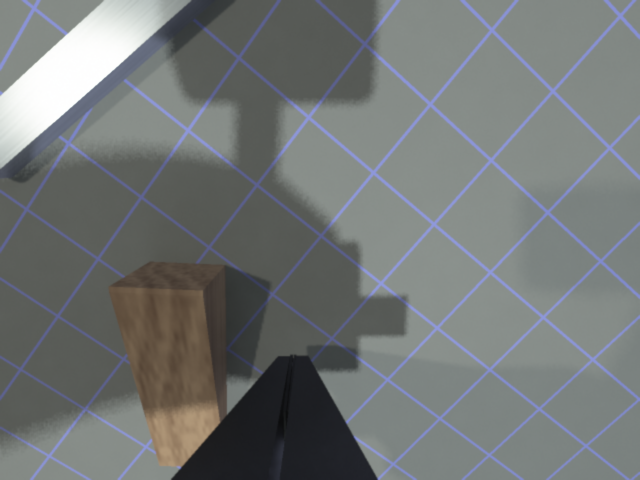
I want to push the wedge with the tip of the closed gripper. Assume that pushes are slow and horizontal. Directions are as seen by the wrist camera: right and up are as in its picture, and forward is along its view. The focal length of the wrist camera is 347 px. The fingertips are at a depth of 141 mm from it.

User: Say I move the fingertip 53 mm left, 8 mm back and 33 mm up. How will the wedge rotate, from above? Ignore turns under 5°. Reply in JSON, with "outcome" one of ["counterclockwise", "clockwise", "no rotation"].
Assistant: {"outcome": "counterclockwise"}
